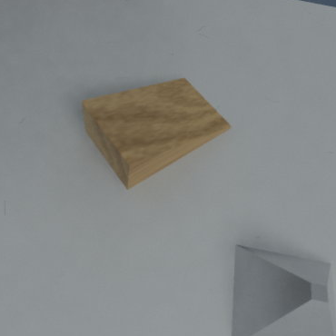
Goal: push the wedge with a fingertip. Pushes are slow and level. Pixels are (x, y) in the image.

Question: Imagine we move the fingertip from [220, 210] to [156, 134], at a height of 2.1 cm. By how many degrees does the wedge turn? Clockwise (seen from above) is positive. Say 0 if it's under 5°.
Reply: 0
